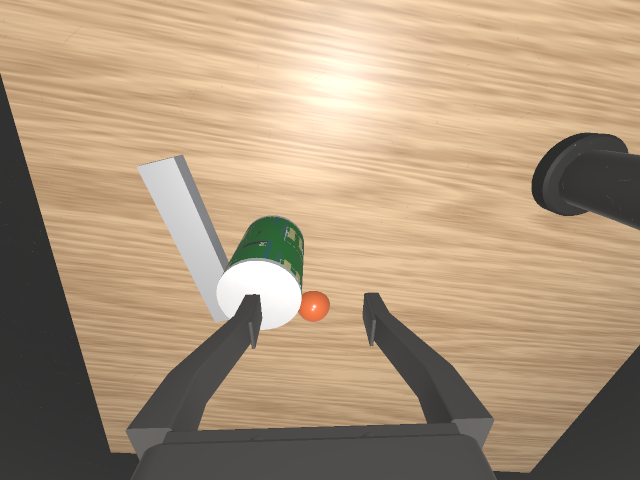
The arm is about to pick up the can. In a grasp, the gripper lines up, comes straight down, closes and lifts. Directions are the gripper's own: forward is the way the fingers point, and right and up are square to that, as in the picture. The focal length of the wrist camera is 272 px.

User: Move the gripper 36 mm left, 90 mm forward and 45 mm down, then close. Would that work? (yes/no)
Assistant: no

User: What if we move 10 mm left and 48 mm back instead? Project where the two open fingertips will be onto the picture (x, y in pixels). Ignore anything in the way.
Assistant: (218, 380) and (359, 376)

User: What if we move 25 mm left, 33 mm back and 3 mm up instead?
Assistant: (195, 348) and (323, 345)

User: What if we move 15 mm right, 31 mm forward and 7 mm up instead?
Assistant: (290, 267) and (377, 266)

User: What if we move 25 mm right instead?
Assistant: (304, 305) and (405, 303)
